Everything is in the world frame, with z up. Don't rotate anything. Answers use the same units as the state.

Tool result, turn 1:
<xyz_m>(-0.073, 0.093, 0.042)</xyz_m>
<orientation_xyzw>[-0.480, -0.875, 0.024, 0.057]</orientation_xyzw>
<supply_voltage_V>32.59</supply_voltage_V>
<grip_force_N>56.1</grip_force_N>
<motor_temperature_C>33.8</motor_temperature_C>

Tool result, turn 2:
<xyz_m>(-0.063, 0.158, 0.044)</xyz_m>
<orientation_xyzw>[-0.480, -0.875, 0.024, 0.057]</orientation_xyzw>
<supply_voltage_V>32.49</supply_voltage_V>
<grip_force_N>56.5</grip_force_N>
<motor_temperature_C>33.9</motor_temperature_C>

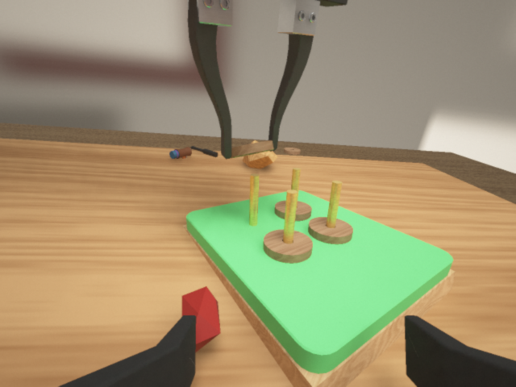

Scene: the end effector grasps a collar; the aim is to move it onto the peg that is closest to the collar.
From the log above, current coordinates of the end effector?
(-0.063, 0.158, 0.044)
